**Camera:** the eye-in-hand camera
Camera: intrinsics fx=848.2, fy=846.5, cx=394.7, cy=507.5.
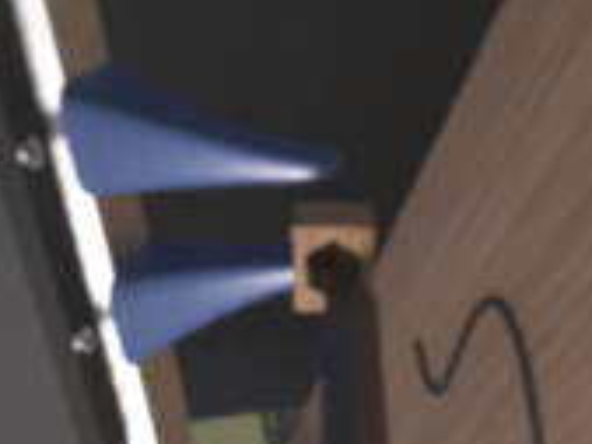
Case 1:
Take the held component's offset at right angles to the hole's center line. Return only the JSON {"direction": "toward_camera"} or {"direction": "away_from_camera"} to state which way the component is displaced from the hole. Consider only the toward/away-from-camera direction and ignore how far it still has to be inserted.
{"direction": "away_from_camera"}
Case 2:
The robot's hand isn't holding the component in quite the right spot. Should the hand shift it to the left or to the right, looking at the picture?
It should shift it to the left.
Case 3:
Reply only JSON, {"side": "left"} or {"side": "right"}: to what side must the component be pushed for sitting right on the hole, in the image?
{"side": "left"}
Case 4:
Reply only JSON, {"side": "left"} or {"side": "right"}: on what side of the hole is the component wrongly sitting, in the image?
{"side": "right"}
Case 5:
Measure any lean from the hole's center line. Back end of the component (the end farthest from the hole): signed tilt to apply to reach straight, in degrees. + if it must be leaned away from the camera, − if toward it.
-2°
